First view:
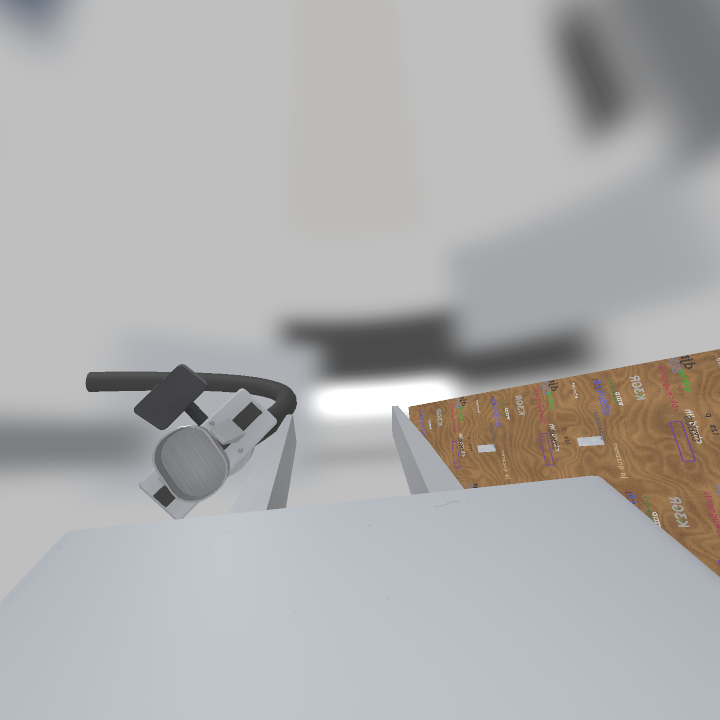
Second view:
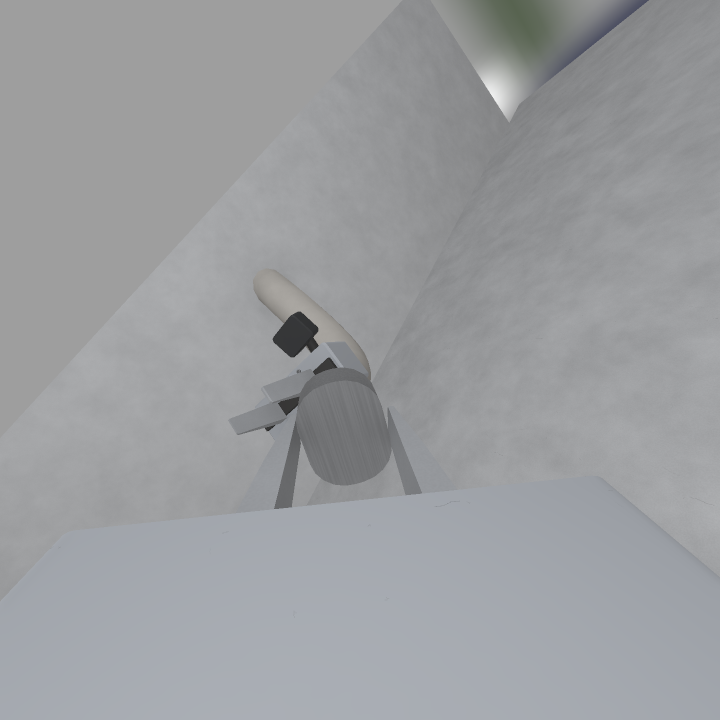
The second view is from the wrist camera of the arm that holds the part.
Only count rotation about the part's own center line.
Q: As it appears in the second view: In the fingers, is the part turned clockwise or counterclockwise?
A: counterclockwise
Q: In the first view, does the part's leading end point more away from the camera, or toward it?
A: toward
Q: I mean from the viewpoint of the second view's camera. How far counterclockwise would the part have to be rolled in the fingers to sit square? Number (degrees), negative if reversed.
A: -12
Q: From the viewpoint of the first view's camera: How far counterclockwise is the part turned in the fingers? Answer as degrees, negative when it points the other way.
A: -12
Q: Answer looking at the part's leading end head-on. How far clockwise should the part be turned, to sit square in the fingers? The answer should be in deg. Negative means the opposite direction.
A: -12
